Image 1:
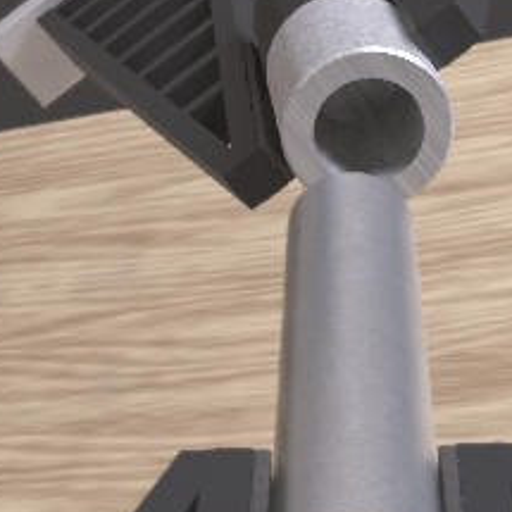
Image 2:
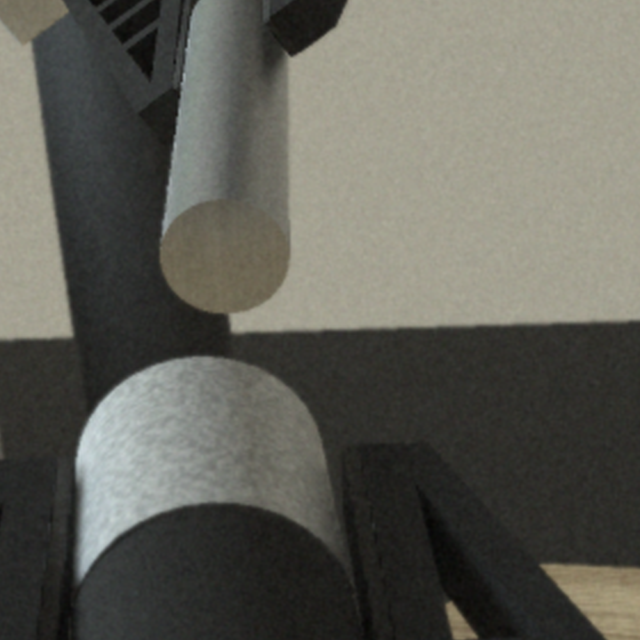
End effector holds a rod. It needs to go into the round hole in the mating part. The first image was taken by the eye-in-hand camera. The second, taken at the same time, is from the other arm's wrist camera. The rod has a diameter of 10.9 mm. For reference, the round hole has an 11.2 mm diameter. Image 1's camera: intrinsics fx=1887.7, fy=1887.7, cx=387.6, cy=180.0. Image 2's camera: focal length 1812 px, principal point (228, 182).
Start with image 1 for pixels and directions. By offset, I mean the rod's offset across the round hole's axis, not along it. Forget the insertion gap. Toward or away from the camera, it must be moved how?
Away from the camera
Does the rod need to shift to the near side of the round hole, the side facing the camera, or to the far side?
far
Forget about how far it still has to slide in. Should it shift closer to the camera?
No
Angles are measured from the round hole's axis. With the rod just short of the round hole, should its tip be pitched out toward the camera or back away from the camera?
Out toward the camera
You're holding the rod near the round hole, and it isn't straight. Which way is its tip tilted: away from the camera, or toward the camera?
away
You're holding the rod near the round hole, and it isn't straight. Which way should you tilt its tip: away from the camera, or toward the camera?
toward
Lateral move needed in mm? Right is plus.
4.5 mm
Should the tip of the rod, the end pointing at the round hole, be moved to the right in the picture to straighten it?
No
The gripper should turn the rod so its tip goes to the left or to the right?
So the tip goes to the left.
